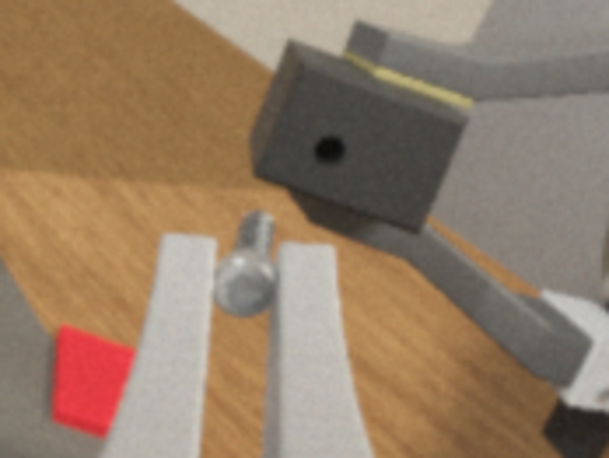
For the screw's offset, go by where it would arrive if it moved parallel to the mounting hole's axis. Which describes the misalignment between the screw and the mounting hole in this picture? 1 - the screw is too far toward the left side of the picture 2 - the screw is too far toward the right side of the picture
1

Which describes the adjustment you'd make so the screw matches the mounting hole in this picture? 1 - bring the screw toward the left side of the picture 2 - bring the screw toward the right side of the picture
2

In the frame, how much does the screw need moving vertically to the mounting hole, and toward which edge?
4.4 mm, toward the top edge

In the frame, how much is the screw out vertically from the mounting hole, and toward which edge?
4.4 mm, toward the bottom edge

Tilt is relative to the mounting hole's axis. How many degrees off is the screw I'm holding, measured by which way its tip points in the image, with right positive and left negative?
5°

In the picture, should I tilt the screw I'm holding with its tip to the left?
Yes
